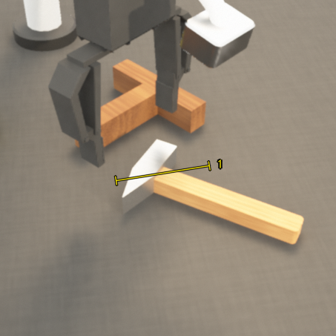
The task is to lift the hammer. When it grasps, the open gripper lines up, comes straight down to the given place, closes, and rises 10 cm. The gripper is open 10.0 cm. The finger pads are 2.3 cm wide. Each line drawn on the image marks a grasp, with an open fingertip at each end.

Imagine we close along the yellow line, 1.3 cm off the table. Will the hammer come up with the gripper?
Yes
